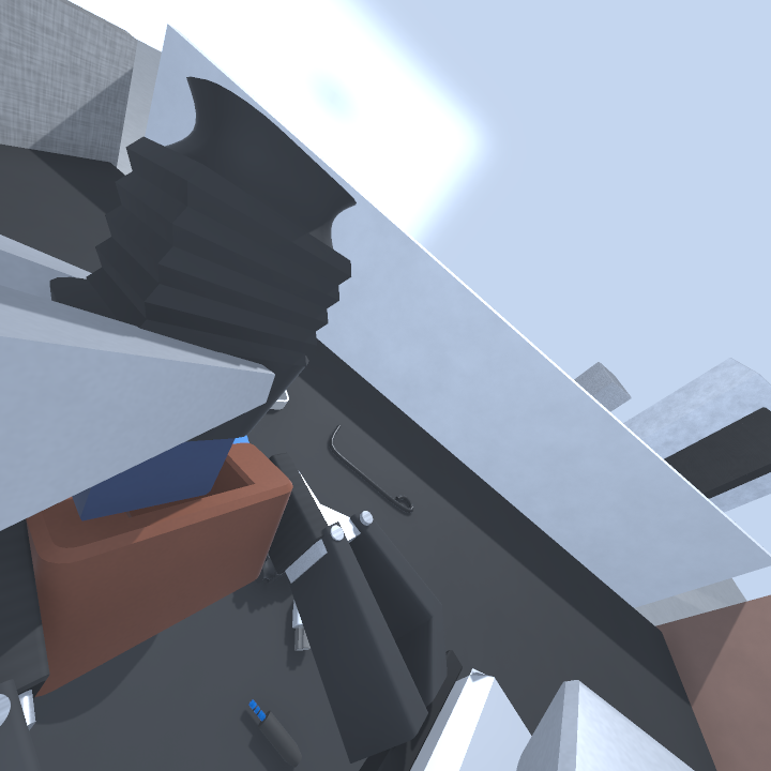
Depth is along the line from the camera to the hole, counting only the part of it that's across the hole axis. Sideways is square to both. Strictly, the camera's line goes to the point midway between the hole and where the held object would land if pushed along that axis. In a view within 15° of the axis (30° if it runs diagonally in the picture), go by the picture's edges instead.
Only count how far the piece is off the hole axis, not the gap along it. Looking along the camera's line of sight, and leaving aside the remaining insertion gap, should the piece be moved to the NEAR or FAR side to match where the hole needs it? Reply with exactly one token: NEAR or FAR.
FAR

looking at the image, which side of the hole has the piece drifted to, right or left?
left

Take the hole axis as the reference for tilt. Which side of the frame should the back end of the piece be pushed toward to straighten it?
Left

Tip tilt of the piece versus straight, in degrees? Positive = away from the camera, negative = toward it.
+2.8°

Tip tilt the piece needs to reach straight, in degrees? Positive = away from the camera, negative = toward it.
-2.8°
